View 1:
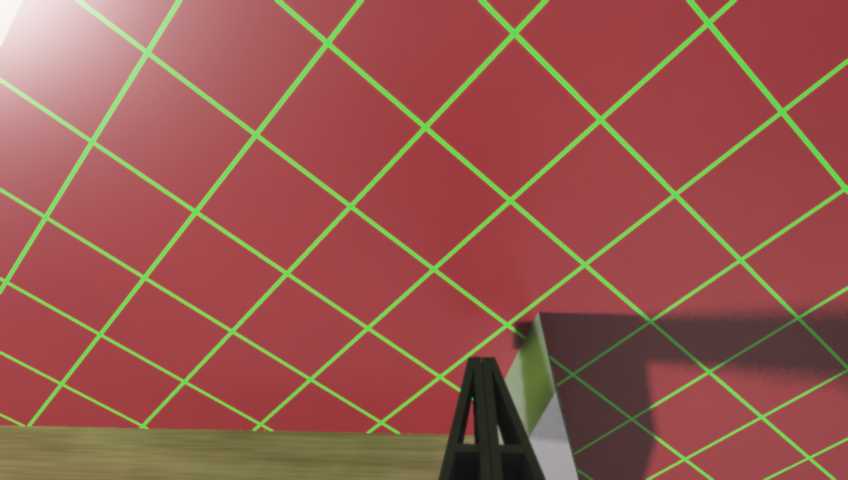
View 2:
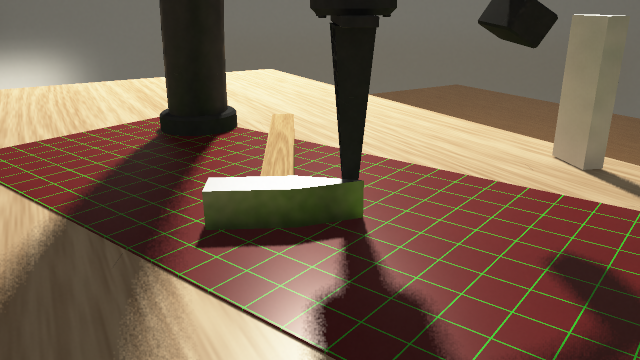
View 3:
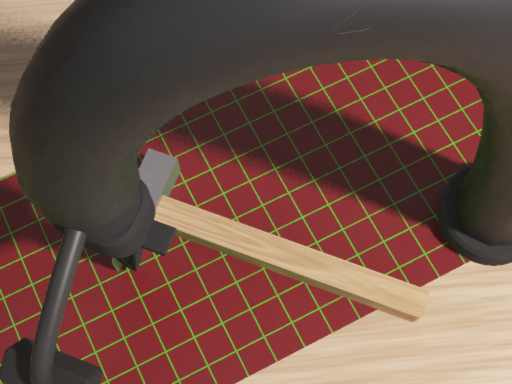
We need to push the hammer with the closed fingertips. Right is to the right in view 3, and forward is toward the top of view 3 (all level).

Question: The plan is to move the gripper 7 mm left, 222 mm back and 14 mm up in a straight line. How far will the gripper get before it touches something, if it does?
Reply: About 107 mm
